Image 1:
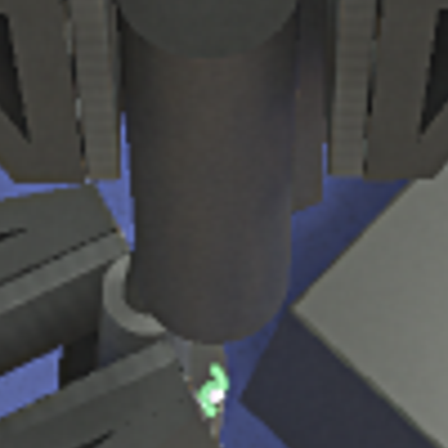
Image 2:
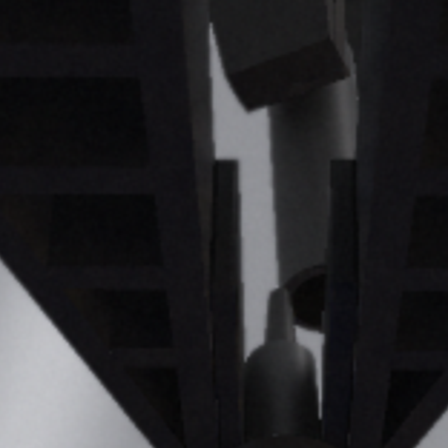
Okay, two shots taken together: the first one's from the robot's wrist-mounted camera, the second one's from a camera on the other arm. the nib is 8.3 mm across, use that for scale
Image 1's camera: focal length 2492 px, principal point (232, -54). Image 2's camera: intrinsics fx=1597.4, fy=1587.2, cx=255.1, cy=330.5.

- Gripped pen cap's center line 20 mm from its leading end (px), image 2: (319, 182)
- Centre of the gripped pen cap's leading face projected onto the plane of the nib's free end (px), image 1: (212, 285)
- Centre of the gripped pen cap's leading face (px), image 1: (213, 275)

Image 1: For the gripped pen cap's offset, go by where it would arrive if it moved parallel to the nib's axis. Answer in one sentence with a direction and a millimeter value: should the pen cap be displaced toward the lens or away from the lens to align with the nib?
It should be displaced 3.9 mm away from the lens.

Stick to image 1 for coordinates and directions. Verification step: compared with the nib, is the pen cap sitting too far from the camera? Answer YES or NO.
NO
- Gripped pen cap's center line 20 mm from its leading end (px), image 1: (211, 154)
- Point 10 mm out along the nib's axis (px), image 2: (277, 236)
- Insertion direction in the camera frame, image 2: [0.01, 0.70, -0.71]
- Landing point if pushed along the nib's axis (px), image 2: (331, 312)

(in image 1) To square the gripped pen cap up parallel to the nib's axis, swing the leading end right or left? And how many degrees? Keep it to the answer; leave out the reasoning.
3 deg left

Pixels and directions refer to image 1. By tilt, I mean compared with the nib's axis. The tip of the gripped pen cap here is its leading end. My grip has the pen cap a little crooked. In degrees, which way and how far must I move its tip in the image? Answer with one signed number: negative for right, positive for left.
3°
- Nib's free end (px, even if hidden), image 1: (151, 234)
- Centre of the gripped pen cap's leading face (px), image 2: (330, 300)
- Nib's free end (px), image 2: (279, 295)

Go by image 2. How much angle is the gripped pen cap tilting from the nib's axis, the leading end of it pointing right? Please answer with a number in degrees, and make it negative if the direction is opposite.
1

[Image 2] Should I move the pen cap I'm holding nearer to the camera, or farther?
I should move it nearer.

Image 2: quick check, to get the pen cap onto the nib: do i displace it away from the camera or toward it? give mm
toward the camera, 2.9 mm
